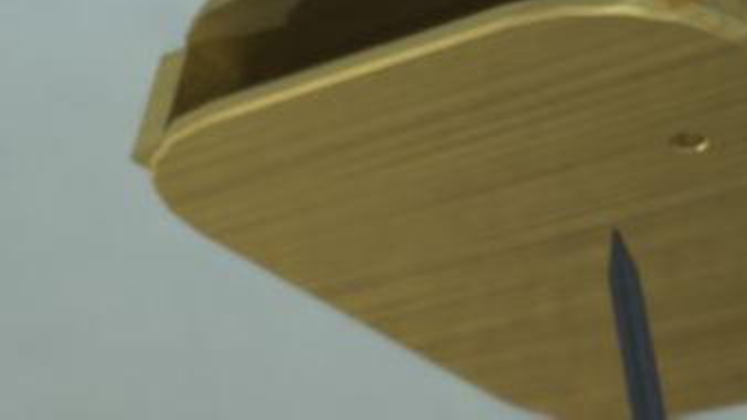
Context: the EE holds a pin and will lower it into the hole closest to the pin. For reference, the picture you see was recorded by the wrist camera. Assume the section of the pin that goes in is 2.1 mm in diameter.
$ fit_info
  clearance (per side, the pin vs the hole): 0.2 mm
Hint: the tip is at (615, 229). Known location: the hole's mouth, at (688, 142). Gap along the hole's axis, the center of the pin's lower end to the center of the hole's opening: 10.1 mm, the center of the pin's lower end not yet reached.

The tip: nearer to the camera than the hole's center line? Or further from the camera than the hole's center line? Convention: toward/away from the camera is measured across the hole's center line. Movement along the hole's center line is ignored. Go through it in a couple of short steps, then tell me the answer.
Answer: Tip at (615, 229), hole at (688, 142)
Gap along the axis ≈ 10.1 mm
Pushed straight in, it lands at (620, 93)
Its miss has a component of 47.5 px nearer to the camera
Scale that way ≈ 7.02 px/mm
Offset = 47.5 / 7.02 = 6.8 mm
Answer: nearer
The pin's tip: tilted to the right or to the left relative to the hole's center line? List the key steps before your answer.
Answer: Tip at (615, 229)
10 mm back along its center line: (642, 381)
If it were straight, that would be at (609, 384)
The difference has a component of 33.4 px to the right
At about 16.42 px/mm, that's 33.4 / 16.42 = 2.0 mm
Its back end leans asin(2.0 / 10) = 12° that way, so its tip points to the left
Answer: left
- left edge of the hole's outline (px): (672, 142)
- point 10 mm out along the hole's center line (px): (688, 272)
